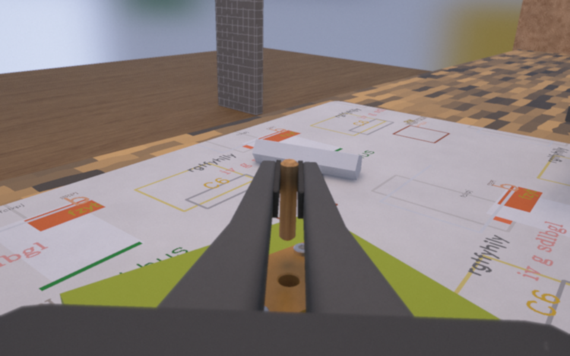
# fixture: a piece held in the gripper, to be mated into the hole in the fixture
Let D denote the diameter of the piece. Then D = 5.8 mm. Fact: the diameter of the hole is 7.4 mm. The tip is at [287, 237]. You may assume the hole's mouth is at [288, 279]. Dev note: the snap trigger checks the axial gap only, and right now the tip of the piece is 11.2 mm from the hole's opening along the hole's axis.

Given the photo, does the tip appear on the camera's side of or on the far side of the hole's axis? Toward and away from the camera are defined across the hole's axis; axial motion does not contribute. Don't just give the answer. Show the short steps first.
Tip at [287, 237], hole at [288, 279]
Gap along the axis ≈ 11.2 mm
Pushed straight in, it lands at [286, 265]
Its miss has a component of 14.4 px away from the camera
Scale that way ≈ 1.63 px/mm
Offset = 14.4 / 1.63 = 8.8 mm
Answer: far side
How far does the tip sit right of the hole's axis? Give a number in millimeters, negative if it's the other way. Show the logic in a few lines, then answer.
Tip at [287, 237], hole at [288, 279]
Gap along the axis ≈ 11.2 mm
Pushed straight in, it lands at [286, 265]
Its miss has a component of 3.1 px left
Scale that way ≈ 2.85 px/mm
Offset = 3.1 / 2.85 = 1.1 mm
Answer: -1.1
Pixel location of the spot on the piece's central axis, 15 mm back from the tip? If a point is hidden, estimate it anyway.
[288, 199]
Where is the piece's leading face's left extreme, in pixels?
[281, 237]
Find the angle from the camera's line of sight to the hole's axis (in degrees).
55
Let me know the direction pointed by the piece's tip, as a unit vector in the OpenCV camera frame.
[-0.02, 0.92, 0.38]
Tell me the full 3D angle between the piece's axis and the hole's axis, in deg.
0
